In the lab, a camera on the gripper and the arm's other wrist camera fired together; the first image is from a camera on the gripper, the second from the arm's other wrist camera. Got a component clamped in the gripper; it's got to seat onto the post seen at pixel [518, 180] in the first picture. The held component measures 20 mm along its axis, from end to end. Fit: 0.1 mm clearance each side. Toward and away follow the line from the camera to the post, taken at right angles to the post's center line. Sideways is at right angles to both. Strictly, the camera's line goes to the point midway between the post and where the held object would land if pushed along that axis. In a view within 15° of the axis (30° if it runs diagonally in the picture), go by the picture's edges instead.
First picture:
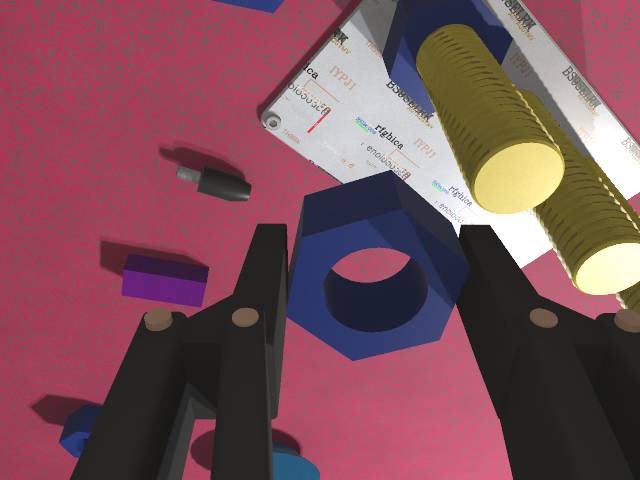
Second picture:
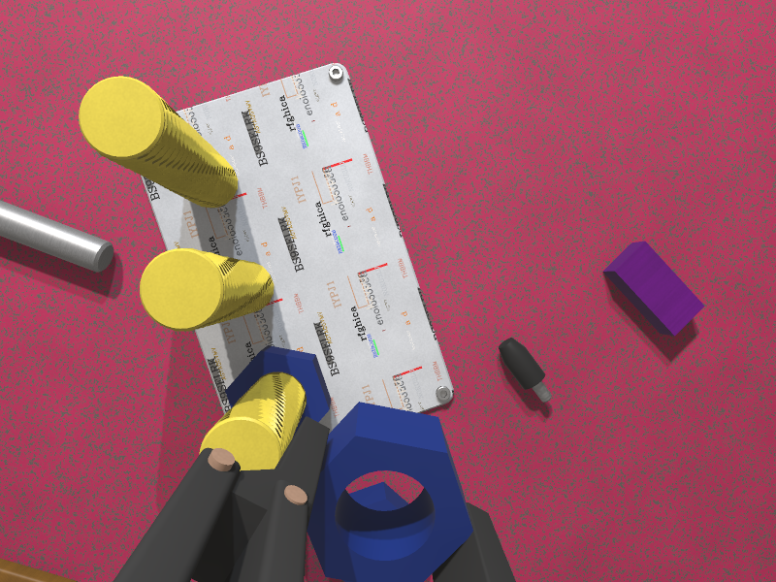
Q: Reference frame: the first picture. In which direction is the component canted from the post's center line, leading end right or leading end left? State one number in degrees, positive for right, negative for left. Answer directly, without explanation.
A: -2

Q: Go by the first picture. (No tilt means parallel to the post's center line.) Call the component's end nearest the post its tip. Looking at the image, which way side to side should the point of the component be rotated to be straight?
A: Right

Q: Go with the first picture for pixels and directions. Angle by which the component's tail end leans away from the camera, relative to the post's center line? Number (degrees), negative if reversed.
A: -11

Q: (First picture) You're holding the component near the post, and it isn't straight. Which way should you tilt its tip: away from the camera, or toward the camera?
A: toward

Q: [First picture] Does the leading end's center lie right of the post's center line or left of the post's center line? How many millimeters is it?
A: Left, 40.7 mm

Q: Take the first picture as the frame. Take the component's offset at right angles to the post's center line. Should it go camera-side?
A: Yes.

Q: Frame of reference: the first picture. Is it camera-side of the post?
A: No.
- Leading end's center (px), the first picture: [368, 245]
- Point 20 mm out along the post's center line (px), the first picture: [547, 233]
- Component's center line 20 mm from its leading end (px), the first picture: [374, 291]
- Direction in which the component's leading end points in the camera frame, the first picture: [0.00, -0.52, 0.85]
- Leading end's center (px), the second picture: [384, 472]
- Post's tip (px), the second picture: [240, 458]
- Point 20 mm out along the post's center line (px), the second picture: [222, 484]
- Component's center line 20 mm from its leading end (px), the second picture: [385, 515]
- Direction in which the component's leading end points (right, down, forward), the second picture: [-0.01, -0.19, 0.98]
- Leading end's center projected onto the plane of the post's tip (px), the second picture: [383, 467]
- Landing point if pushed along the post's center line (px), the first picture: [366, 235]
